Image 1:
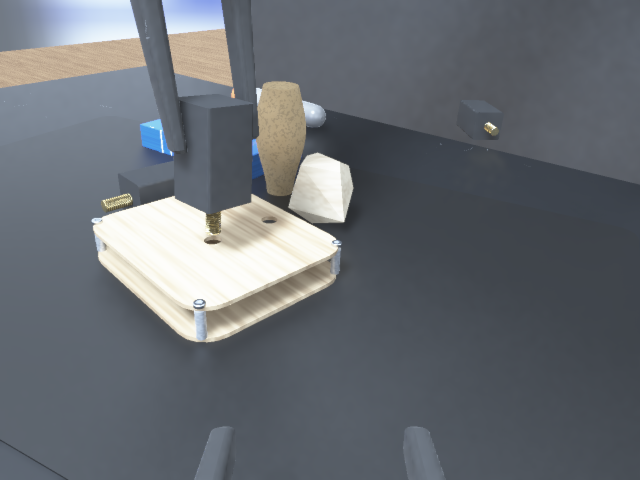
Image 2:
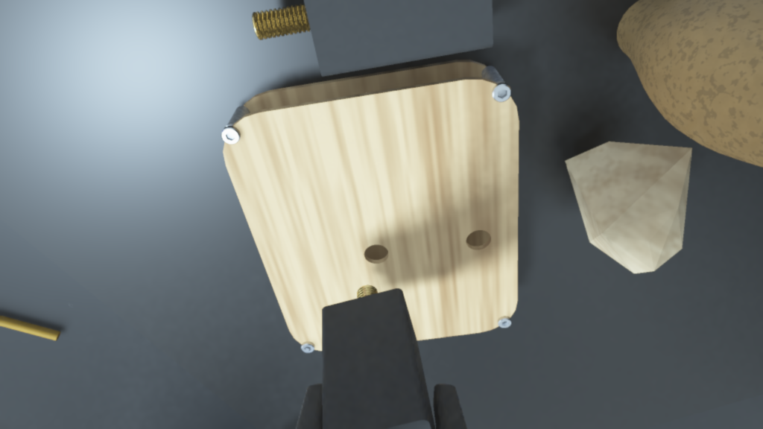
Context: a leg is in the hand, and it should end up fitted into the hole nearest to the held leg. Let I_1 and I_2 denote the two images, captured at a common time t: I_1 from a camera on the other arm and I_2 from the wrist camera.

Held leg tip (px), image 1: (213, 232)
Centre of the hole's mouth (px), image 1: (212, 240)
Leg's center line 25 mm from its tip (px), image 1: (213, 184)
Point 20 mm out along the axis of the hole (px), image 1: (210, 205)
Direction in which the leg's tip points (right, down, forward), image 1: [-0.08, 0.91, 0.41]
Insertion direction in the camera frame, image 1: [-0.05, 0.88, 0.48]
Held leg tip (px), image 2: (367, 292)
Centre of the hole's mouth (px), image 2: (376, 254)
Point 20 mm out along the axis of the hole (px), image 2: (377, 291)
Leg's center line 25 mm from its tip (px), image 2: (373, 343)
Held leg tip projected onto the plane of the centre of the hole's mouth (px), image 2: (367, 273)
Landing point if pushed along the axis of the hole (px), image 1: (214, 249)
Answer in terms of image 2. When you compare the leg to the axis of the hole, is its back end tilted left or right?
Right
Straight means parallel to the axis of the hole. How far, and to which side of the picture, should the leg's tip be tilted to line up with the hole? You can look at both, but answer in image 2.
4.2° to the right
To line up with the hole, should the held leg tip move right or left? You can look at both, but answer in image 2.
Right
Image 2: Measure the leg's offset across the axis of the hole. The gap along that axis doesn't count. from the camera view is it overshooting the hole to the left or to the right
to the left
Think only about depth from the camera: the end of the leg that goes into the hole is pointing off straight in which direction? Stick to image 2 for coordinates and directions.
Away from the camera
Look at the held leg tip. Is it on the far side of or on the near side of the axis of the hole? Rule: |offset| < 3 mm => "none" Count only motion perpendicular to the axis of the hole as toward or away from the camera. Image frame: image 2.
Far side
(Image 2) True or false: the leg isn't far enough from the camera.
False
